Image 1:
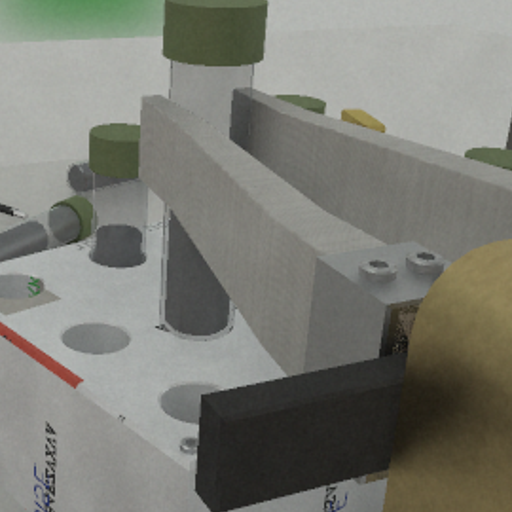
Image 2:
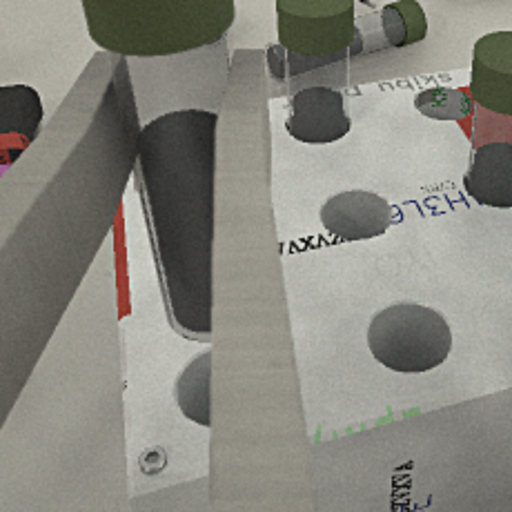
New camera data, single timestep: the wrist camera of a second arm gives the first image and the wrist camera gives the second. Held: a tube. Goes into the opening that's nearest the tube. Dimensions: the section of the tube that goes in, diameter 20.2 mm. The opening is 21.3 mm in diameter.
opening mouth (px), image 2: [222, 383]
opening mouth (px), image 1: [198, 401]
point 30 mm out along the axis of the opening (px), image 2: [210, 294]
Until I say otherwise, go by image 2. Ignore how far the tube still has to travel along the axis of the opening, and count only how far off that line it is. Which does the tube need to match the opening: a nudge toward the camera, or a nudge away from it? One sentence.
It needs a nudge toward the camera.
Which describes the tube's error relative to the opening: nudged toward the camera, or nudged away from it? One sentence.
It's nudged away from the camera.
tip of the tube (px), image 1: [196, 324]
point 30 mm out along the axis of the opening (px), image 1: [206, 303]
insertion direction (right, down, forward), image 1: [-0.04, 0.93, 0.36]
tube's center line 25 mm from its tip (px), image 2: [199, 224]
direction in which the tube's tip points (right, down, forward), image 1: [-0.02, 0.92, 0.38]
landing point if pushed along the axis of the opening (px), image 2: [221, 370]
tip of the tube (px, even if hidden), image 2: [213, 306]
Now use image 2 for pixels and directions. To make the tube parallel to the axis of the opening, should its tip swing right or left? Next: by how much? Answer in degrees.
1° left
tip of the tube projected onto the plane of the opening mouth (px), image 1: [190, 395]
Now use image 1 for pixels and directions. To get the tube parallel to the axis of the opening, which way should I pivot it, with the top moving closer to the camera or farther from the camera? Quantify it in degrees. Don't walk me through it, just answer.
1° farther
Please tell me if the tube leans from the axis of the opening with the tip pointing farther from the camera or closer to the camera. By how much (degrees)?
1° farther
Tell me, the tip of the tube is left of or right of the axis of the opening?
left
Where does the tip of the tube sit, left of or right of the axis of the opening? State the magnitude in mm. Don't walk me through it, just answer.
2 mm left
